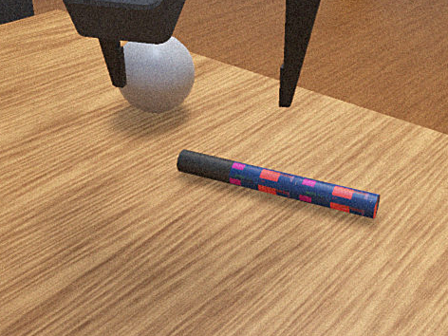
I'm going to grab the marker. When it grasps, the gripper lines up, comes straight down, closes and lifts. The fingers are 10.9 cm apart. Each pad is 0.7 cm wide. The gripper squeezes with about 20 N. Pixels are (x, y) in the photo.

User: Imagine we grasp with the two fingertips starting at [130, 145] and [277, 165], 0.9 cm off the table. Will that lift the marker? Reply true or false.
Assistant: false
